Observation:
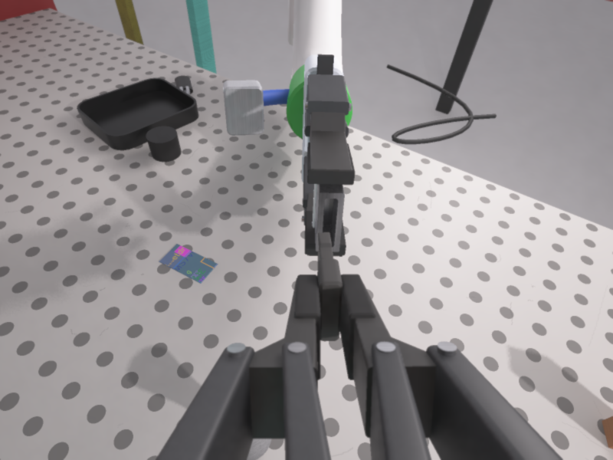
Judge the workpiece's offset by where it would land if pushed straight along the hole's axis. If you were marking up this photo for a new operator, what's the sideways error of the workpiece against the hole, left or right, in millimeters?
Left, 4 mm

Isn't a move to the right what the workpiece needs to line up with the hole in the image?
Yes

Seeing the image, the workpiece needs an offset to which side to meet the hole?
The right

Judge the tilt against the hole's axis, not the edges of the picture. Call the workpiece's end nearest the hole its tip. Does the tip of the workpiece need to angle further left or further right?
Further right

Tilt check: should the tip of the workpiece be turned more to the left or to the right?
right

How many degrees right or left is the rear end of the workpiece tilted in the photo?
2° right.

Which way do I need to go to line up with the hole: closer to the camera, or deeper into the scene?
Closer to the camera.

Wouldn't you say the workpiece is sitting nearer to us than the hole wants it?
No

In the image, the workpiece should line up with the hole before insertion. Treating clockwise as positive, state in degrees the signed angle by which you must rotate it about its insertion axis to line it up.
+2°
